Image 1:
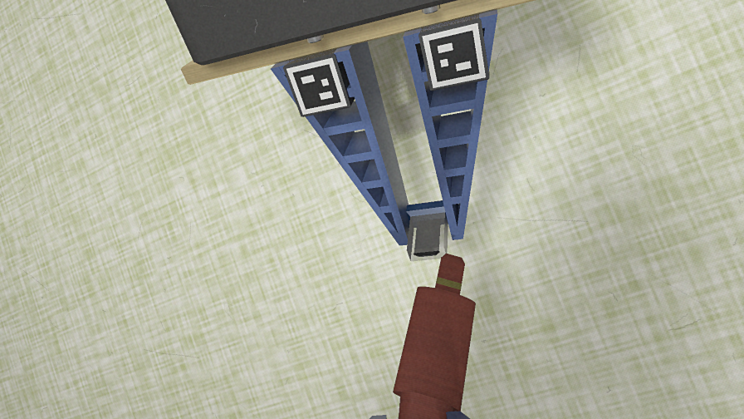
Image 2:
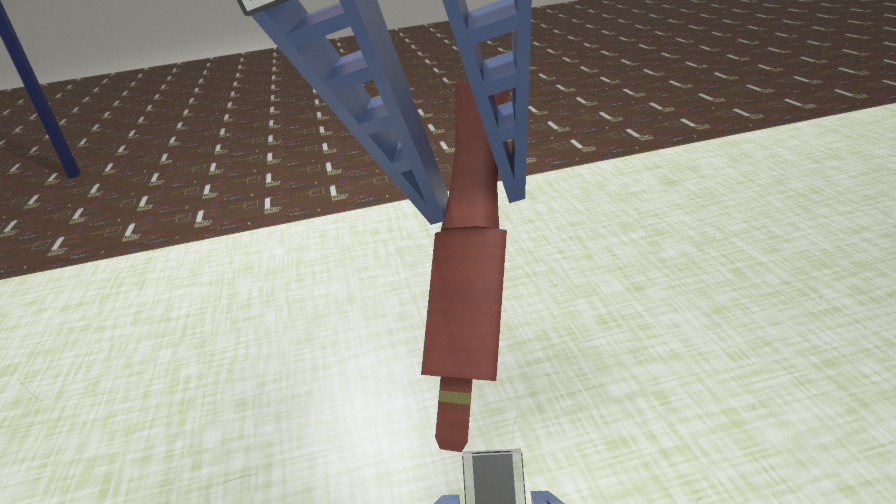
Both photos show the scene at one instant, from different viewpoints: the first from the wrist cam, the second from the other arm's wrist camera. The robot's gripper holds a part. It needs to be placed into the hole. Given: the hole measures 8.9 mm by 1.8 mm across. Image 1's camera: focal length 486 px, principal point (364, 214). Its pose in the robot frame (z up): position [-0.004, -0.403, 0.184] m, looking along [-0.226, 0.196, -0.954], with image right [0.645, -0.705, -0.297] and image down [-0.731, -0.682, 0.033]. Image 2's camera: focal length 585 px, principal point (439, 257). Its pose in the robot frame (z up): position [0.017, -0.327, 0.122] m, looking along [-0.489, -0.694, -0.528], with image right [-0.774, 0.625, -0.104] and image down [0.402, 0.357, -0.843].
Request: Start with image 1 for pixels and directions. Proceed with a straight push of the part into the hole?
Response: No. Swing the part's back end 7° right and 6° closer to the camera, pivoting on its leading end. Twist it 24° counterclockwise, as seen from its back end. Move the part 9.3 mm left. Then guide it straight in.

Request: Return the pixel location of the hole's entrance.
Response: (426, 254)

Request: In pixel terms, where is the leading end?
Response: (453, 256)

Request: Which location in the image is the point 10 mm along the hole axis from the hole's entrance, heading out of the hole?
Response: (425, 276)

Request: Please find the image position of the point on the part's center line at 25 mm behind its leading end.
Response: (441, 319)

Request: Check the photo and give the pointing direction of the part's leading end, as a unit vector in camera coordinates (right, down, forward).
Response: [0.26, -0.74, 0.62]

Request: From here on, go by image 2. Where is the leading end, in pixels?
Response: (451, 450)

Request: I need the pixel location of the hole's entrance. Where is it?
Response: (491, 452)

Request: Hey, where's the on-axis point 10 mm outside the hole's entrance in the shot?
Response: (488, 406)

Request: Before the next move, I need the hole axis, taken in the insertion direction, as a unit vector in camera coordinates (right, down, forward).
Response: [0.06, 0.99, -0.16]

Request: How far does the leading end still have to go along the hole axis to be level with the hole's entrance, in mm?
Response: 0.5 mm

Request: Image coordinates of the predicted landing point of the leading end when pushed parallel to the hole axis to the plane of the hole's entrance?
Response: (451, 452)

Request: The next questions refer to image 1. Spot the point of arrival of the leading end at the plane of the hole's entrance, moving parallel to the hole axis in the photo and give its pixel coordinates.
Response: (453, 255)
